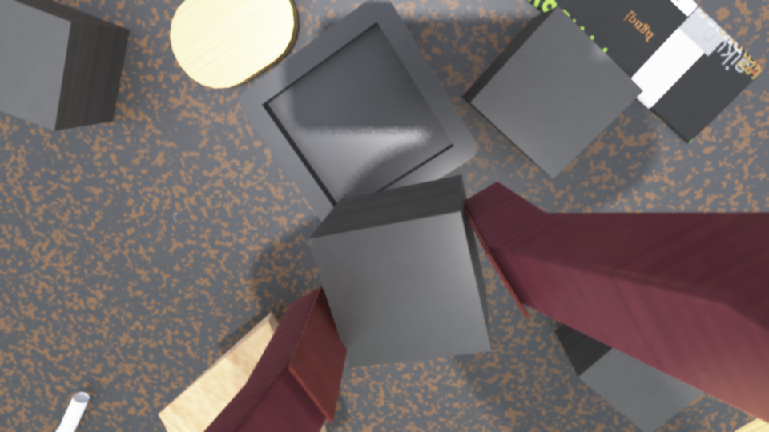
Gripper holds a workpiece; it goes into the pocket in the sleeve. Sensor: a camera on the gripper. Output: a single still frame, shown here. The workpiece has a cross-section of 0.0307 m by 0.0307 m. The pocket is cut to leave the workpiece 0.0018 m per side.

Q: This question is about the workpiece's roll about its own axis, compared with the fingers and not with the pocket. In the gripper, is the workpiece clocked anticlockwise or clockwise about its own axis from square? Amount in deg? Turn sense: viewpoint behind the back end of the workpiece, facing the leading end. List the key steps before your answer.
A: Across its leading end, its midline runs from (356, 254) to (474, 233)
Square in the fingers, that would run from (364, 270) to (466, 215)
So it's rolled about 19° clockwise
Final answer: 19 degrees clockwise

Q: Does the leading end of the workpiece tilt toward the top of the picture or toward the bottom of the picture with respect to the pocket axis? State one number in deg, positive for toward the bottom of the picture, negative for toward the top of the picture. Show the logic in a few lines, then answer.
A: Leading end at (413, 244)
20 mm back along its center line: (404, 280)
If it were straight, that would be at (412, 276)
The difference has a component of 3.8 px toward the bottom of the picture
At about 4.3 px/mm, that's 3.8 / 4.3 = 0.9 mm
Its back end leans asin(0.9 / 20) = 3° that way, so its leading end points toward the top of the picture
Final answer: -3

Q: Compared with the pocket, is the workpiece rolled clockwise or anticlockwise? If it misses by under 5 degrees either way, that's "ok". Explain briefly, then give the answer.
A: Across its leading end, its midline runs from (356, 254) to (474, 233)
Matched to the pocket, that would run from (364, 271) to (466, 215)
So it's rolled about 19° clockwise
Final answer: Clockwise

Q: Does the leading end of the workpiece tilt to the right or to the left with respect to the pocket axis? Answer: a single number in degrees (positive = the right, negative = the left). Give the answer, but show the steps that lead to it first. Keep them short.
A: Leading end at (413, 244)
20 mm back along its center line: (404, 280)
If it were straight, that would be at (412, 276)
The difference has a component of 7.6 px to the left
At about 4.68 px/mm, that's 7.6 / 4.68 = 1.6 mm
Its back end leans asin(1.6 / 20) = 5° that way, so its leading end points to the right
Final answer: 5

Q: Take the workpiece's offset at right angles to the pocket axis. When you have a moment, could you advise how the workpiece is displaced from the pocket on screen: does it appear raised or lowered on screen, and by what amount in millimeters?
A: Lowered, 29.3 mm

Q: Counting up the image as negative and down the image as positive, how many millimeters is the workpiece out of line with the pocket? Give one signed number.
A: +29.3 mm
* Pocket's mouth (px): (357, 125)
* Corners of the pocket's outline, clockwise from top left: (261, 104), (376, 21), (454, 145), (340, 216)
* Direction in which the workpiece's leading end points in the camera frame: [0.16, -0.32, 0.93]

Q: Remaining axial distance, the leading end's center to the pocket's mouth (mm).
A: Unclear from nearly end-on: roughly 0 to 12 mm. A side view would help.
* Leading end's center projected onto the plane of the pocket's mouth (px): (413, 239)
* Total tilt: 5 degrees
